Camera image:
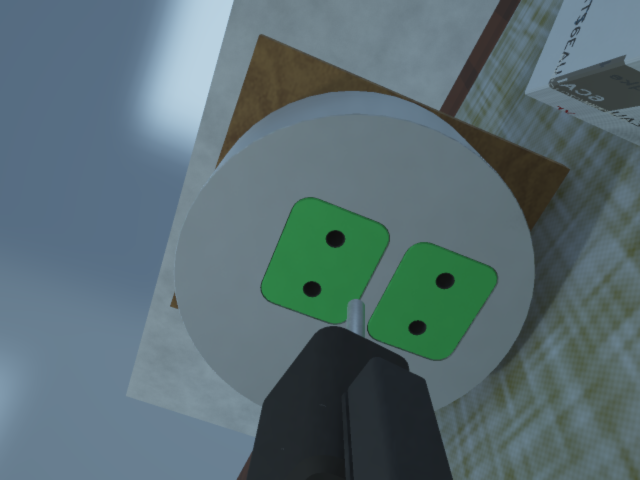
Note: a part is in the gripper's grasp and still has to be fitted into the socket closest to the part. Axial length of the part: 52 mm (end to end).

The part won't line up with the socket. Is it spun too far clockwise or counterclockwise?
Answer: It's spun 8° too far clockwise.
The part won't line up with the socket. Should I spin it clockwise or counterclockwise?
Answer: Spin it 8° counterclockwise.
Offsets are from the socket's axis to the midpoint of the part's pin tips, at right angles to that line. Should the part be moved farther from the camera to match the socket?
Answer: No
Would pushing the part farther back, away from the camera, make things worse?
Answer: Yes
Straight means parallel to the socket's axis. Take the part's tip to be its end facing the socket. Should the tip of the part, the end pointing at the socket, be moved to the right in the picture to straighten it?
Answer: No
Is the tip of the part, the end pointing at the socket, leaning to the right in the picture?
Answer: Yes
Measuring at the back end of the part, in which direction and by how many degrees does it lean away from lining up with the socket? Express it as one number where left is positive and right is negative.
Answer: +2°
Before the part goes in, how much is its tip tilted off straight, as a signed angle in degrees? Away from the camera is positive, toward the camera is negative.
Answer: -6°
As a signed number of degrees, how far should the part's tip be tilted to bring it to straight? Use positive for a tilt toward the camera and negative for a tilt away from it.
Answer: -6°
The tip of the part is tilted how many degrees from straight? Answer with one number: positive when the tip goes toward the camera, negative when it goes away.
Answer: +6°
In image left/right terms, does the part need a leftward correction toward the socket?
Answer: Yes
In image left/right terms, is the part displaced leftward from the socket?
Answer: No
